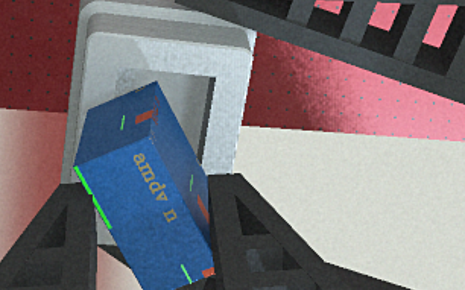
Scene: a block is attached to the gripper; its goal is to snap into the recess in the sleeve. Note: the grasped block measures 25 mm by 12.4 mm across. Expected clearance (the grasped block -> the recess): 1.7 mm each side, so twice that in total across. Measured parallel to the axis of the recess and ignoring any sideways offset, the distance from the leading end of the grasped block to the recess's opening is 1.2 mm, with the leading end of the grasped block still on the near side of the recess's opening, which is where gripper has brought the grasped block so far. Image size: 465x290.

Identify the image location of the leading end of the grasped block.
(156,157)
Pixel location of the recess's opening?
(156,149)
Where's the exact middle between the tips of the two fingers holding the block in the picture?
(151,207)
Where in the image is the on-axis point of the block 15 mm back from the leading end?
(150,202)
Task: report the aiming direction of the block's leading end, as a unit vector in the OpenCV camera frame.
[0.01, -0.39, 0.92]
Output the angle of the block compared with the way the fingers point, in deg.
5.0
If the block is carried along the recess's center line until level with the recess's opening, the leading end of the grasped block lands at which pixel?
(155,154)
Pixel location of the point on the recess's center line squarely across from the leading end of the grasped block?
(156,153)
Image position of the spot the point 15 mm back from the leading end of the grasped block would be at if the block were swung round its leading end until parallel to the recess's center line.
(158,205)
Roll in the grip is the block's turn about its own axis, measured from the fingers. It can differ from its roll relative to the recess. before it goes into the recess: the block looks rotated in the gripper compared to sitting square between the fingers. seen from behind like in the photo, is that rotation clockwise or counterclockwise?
counterclockwise
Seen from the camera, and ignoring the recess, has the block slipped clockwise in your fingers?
No
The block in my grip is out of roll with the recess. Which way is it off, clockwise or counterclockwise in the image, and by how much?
Counterclockwise, by 33.4°.
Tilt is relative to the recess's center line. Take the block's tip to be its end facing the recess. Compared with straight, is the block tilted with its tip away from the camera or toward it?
It's tilted with its tip away from the camera.
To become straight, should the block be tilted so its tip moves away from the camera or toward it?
It should be tilted so its tip moves toward the camera.
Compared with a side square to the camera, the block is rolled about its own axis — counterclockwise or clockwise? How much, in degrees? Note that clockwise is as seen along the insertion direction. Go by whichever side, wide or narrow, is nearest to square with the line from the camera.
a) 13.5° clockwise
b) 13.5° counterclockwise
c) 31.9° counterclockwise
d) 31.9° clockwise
c
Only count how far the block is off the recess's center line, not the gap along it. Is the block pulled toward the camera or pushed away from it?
pushed
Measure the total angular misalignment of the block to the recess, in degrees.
5.0
